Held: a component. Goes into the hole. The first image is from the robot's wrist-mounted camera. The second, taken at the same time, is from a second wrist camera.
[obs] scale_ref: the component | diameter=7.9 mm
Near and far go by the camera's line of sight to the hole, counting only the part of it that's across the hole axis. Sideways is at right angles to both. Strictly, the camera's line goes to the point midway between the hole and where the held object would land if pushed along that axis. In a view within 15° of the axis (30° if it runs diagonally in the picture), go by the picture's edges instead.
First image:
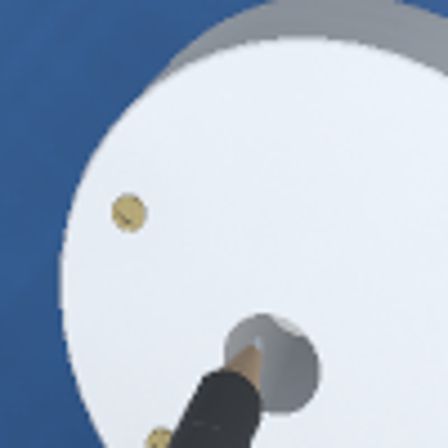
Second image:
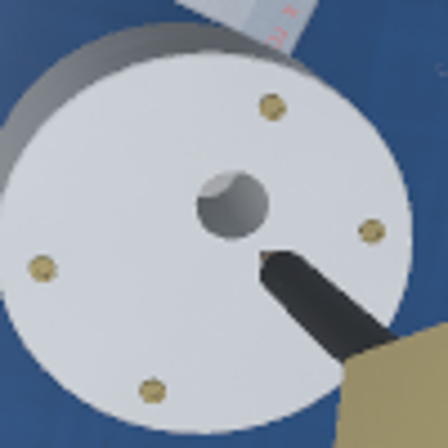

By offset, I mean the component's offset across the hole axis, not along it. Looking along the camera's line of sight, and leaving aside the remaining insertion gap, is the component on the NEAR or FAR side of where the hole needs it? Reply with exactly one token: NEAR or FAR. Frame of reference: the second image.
FAR

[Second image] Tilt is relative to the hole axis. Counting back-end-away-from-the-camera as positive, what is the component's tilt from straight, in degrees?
-5 degrees
